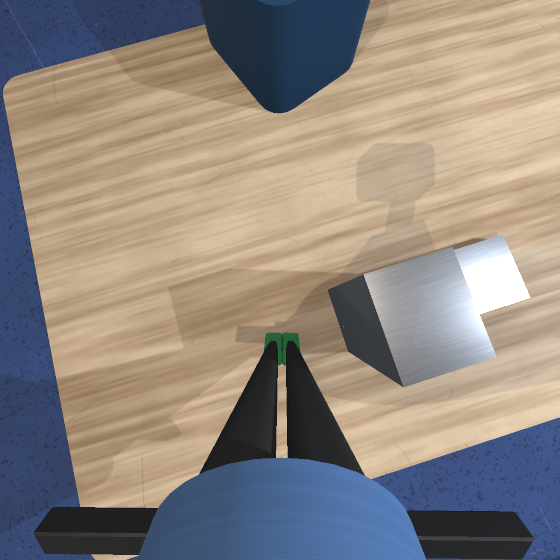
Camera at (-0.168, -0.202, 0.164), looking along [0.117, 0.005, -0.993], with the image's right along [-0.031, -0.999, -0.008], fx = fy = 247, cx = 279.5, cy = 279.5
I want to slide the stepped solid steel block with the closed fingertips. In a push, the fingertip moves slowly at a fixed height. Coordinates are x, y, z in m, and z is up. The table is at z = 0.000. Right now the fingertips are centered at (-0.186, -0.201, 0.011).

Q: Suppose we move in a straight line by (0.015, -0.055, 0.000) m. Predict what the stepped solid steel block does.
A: It slides along with almost no turn.

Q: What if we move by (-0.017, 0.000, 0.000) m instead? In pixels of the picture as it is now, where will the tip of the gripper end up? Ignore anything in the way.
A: (282, 368)

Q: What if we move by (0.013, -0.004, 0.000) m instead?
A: (288, 318)
